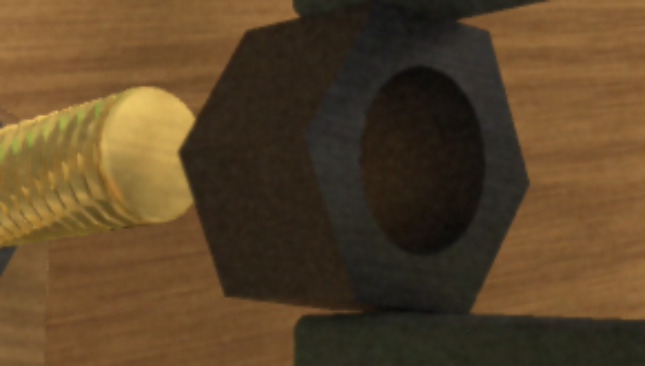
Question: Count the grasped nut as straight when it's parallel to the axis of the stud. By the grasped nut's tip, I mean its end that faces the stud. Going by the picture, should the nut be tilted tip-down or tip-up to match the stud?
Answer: tip-down
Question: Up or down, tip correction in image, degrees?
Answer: Down 4°
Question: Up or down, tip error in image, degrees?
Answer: Up 4°
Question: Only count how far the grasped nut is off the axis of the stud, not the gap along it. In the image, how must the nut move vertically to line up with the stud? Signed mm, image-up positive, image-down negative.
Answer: +3 mm
